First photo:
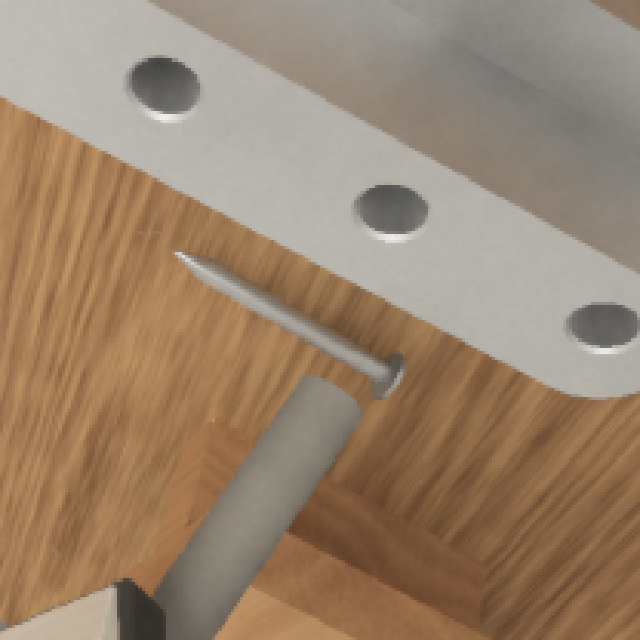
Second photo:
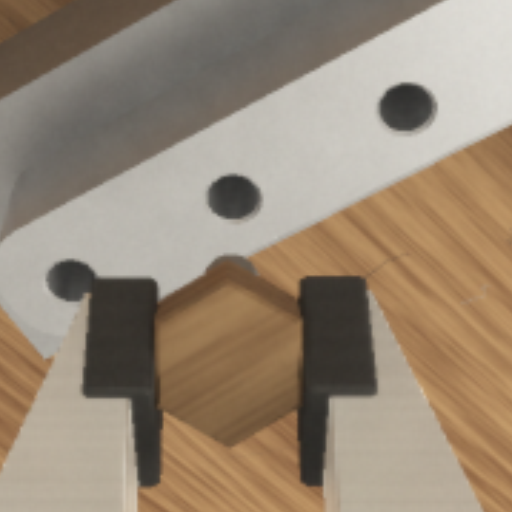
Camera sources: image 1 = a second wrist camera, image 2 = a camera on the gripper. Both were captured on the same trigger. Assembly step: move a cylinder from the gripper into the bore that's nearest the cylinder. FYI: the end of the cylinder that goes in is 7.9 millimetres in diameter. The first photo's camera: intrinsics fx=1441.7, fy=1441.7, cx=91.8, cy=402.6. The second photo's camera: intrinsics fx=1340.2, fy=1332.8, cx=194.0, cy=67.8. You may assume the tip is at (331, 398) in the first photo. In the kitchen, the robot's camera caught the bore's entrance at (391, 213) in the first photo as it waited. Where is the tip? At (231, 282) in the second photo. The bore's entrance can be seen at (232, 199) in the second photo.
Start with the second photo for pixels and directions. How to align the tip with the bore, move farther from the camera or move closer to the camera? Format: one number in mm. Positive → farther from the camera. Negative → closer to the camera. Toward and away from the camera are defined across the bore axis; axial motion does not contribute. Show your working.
The second photo: tip at (231, 282), bore at (232, 199)
The first photo: tip at (331, 398), bore at (391, 213)
Let g be the gap along the axis, d the offset away from the second photo's camera, and s the offset to the right in the second photo
s ≈ -0.3 mm
In the second photo it looks 11.4 mm out along the axis: 0.52 g + 0.85 d = 11.4
In the first photo it looks 20.6 mm out along the axis: 0.7 g - 0.39 d - 0.6 s = 20.6
Solving: g = 27.3 mm, d = -3.3 mm
Answer: 3.3
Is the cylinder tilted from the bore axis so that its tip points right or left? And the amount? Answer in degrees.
0 deg
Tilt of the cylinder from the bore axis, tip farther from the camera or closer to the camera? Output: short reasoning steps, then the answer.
If it were straight, the cylinder would be seen about 35° from end-on
It's seen about 9° from end-on
Its tail end leans 35 - 9 = 26° closer to the camera, so its tip points farther from the camera
Answer: Farther
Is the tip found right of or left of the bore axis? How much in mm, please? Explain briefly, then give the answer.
Tip at (231, 282), bore at (232, 199)
Gap along the axis ≈ 27.4 mm
Pushed straight in, it lands at (230, 181)
Its miss has a component of 2.0 px left
Scale that way ≈ 6.37 px/mm
Offset = 2.0 / 6.37 = 0.3 mm
Answer: 0.3 mm left
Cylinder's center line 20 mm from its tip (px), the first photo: (230, 546)
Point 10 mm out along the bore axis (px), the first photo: (379, 274)
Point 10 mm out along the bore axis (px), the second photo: (232, 234)
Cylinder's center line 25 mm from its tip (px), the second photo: (230, 315)
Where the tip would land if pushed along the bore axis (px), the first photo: (368, 222)
